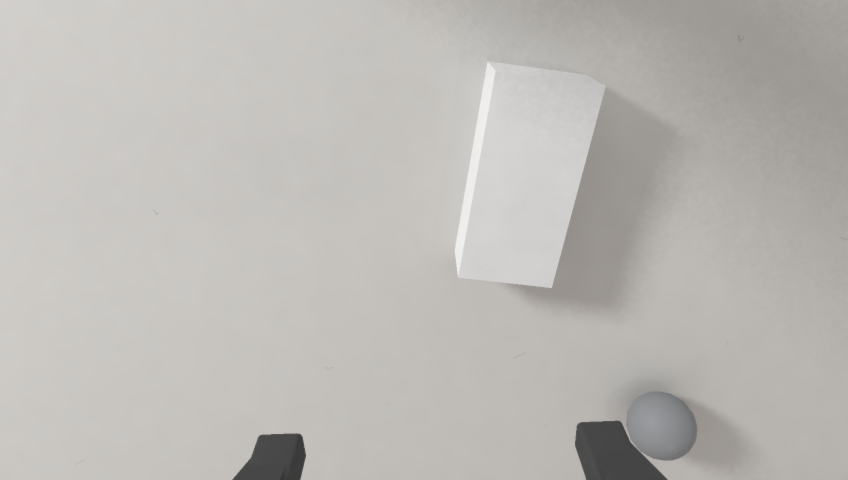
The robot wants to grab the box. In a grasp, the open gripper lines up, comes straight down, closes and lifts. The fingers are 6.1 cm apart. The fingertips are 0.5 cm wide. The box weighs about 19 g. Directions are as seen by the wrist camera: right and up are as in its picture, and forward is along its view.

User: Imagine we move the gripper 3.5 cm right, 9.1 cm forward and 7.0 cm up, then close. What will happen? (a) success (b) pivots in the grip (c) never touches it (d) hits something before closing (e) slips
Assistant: a

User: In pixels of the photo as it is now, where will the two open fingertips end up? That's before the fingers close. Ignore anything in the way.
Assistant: (444, 178) and (600, 171)

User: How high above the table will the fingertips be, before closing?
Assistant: 1.4 cm

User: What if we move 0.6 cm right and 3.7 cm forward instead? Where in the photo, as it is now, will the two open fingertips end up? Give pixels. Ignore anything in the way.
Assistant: (353, 397) and (562, 389)
